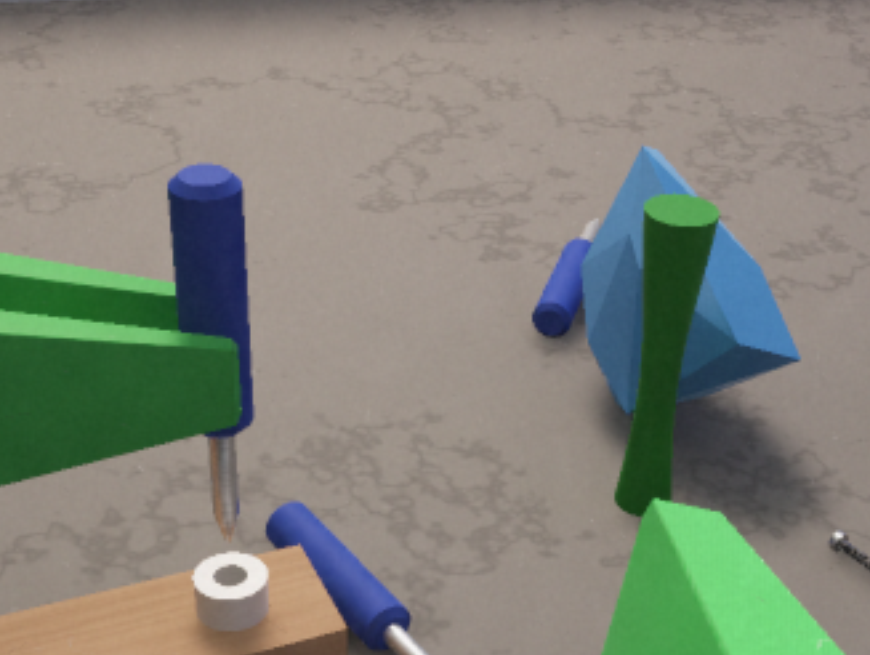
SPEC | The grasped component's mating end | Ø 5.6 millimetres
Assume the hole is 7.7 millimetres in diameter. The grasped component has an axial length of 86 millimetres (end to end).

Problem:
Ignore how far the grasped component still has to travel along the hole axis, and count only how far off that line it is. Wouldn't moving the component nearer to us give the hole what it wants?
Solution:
No
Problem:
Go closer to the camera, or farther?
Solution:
Farther.
